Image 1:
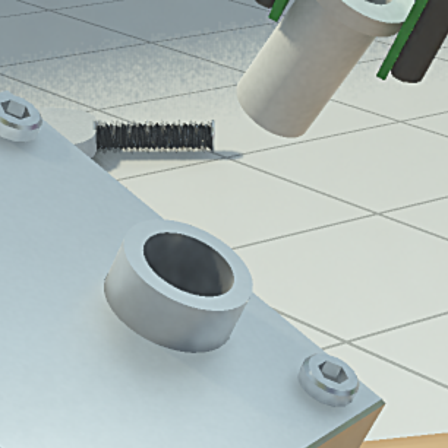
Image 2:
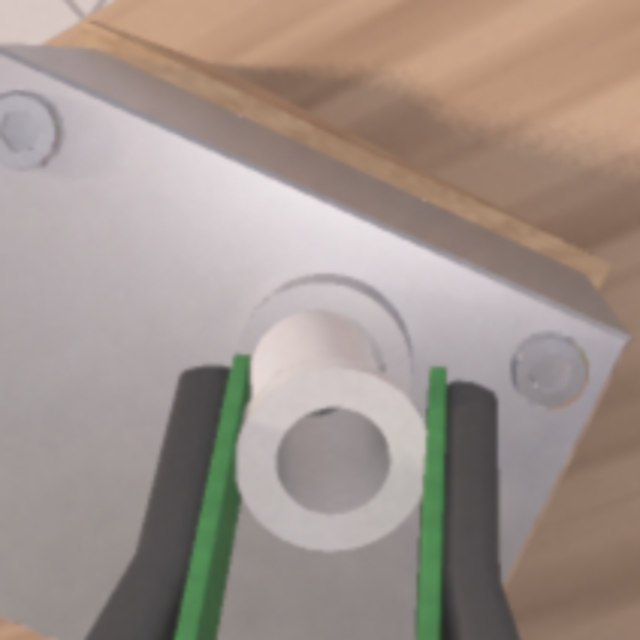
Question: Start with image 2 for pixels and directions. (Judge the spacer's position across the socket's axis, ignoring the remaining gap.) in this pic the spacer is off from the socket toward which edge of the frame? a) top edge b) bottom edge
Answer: a

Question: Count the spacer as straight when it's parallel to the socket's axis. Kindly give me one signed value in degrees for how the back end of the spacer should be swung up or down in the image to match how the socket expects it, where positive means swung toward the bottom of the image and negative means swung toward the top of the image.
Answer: -6°

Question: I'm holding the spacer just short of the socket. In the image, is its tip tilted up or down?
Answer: Up

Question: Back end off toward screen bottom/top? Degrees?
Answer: Toward screen bottom, 6°

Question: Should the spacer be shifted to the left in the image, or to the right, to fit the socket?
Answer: It should be shifted to the left.

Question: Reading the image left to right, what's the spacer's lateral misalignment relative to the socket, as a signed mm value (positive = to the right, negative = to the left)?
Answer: +1 mm

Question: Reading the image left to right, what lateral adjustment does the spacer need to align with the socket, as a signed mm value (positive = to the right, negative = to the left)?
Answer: -1 mm

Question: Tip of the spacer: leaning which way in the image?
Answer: Left

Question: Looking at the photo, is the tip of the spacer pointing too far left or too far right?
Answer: It's pointing too far left.
